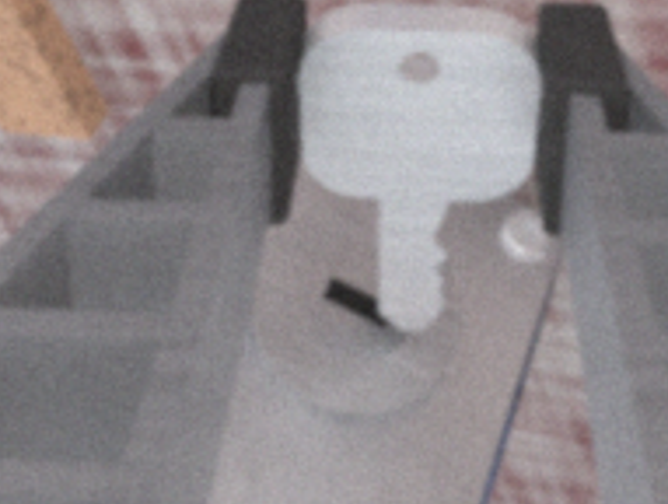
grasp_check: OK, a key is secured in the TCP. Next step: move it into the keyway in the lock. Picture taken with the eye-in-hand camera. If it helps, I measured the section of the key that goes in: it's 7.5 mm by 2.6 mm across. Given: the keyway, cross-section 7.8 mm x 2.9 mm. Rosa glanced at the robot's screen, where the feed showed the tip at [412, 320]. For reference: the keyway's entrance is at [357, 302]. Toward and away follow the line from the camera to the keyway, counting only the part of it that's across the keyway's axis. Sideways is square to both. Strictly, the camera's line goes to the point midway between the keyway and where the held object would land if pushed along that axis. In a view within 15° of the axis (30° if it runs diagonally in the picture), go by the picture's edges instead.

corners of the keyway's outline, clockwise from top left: [331, 276], [393, 306], [384, 328], [321, 297]
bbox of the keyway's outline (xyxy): [321, 276, 393, 328]
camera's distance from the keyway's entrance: 15.8 cm
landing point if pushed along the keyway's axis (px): [409, 327]
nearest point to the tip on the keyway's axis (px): [360, 295]

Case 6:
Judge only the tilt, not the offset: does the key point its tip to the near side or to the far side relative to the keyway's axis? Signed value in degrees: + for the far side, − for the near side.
-4

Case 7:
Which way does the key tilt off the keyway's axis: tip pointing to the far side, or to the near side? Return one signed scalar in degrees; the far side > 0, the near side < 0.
-4

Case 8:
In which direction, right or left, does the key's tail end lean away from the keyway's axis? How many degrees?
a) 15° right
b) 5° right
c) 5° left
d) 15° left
d

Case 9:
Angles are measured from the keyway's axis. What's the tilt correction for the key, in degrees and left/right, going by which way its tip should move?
15° left

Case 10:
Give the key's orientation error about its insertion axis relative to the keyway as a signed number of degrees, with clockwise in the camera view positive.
-18°
